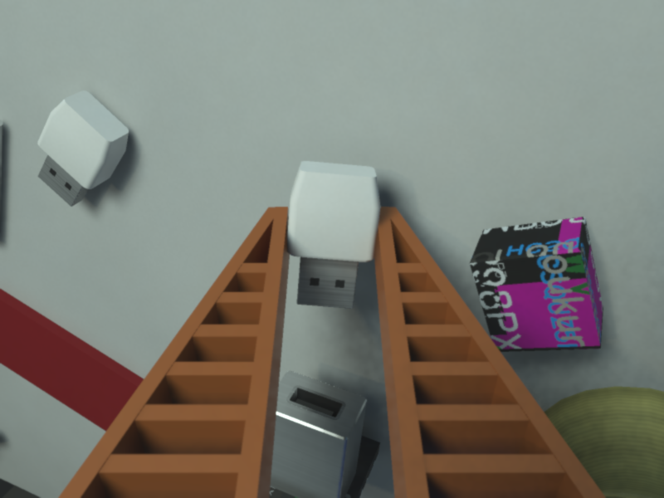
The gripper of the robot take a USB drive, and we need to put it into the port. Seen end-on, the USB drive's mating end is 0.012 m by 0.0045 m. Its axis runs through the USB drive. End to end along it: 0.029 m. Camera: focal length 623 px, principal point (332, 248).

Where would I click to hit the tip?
(324, 302)
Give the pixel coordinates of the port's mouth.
(316, 402)
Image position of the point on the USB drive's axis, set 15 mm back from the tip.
(331, 237)
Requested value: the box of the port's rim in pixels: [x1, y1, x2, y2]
[288, 387, 343, 417]
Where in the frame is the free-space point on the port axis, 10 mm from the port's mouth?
(318, 372)
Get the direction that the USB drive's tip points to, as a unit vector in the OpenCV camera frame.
[-0.09, 0.92, 0.38]
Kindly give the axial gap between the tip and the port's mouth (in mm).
31
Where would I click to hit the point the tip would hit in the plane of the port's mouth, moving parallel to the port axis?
(316, 402)
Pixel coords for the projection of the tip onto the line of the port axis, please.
(324, 302)
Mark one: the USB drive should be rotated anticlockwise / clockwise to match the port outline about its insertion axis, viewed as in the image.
clockwise
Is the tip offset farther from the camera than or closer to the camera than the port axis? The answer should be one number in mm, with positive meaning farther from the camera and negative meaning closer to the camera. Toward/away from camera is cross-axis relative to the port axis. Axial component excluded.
0
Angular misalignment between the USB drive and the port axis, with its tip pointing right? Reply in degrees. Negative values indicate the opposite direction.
-0.6
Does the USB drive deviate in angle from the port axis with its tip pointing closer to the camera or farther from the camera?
Closer
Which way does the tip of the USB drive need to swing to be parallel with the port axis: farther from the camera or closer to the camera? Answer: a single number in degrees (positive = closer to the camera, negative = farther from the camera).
-11.7
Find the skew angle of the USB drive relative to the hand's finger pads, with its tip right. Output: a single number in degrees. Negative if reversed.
-5.3
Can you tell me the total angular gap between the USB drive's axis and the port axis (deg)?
11.7
